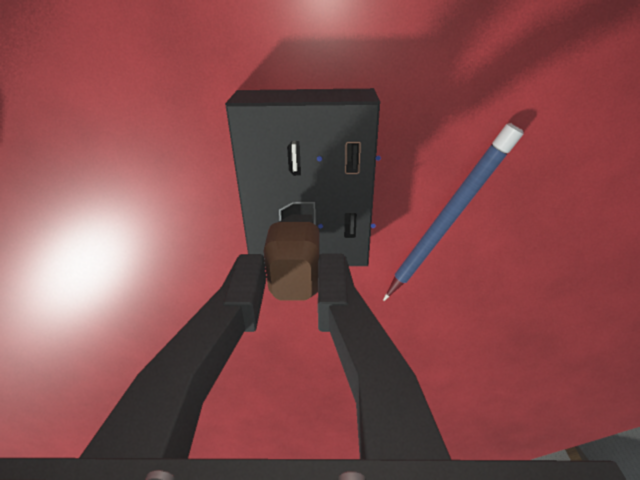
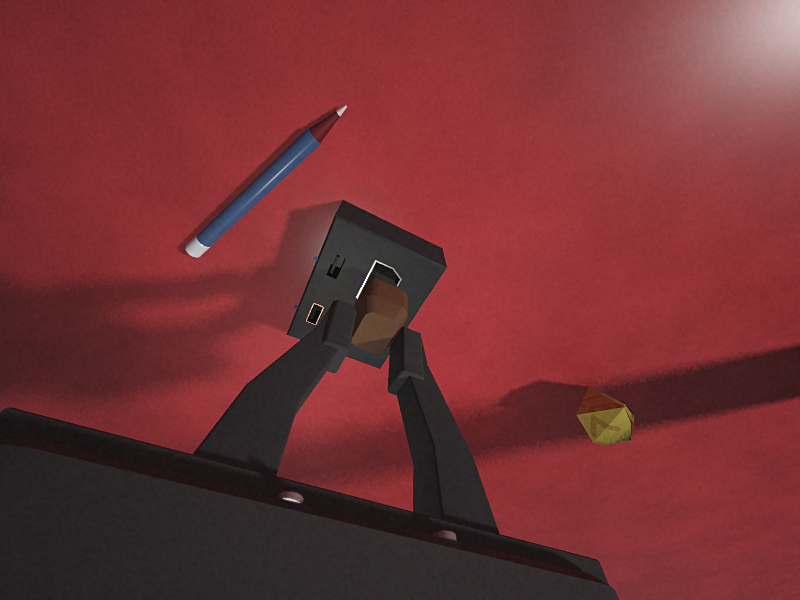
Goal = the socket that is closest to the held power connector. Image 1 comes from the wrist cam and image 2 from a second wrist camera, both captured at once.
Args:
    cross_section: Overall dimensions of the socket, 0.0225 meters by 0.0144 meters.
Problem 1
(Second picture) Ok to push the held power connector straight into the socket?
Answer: Yes. It's lined up and straight, so push it straight in.
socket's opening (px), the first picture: [297, 226]
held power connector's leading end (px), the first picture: [296, 237]
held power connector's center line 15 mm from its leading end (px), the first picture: [293, 258]
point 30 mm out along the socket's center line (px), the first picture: [293, 268]
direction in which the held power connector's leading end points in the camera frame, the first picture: [0.01, -0.56, 0.83]
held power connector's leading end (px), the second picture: [379, 296]
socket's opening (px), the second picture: [380, 285]
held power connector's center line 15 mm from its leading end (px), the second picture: [376, 314]
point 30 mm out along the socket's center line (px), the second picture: [375, 322]
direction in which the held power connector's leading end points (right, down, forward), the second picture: [0.01, -0.56, 0.83]
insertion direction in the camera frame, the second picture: [0.01, -0.56, 0.83]
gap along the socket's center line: 9 mm
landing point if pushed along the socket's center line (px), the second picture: [380, 286]
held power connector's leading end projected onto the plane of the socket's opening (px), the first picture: [297, 226]
